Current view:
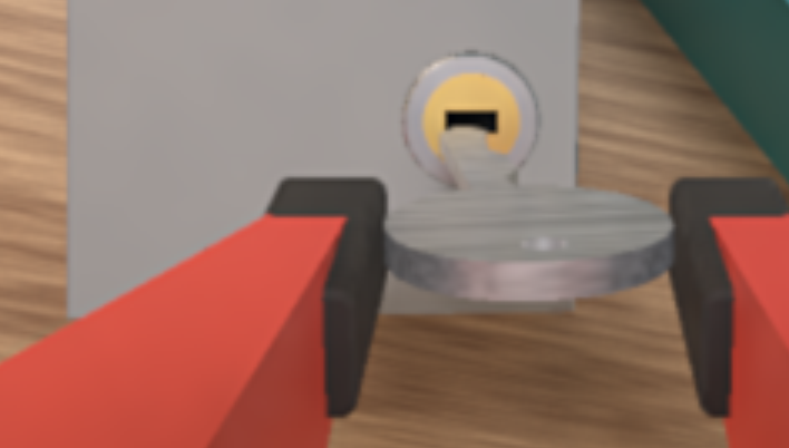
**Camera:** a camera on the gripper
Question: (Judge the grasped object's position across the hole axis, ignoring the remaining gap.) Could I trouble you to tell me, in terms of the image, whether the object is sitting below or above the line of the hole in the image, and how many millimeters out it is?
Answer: Below, 1.5 mm
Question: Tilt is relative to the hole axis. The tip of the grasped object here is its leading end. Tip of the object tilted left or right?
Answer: Left
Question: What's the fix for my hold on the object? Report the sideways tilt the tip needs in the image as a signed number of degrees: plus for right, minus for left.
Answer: 4°
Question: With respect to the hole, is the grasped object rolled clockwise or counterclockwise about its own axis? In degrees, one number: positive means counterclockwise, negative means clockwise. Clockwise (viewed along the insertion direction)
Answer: +2
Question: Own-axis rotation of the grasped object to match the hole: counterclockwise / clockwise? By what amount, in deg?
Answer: 2° clockwise
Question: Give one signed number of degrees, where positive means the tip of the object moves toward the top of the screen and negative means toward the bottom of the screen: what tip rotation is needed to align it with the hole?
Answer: -5
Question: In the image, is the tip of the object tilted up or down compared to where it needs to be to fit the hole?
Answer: up
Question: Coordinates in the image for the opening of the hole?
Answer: (471, 121)
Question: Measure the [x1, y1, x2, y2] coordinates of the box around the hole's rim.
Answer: [444, 110, 498, 133]
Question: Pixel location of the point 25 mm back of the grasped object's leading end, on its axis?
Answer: (492, 183)
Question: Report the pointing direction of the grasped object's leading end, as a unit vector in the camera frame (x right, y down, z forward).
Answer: [-0.18, -0.13, 0.98]
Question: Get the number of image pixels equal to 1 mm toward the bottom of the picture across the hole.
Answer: 7.8
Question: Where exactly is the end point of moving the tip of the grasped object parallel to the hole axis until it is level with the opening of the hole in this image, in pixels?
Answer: (460, 133)
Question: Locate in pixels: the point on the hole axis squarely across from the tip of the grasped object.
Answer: (473, 124)
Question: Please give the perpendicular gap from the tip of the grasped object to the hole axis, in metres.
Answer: 0.0020
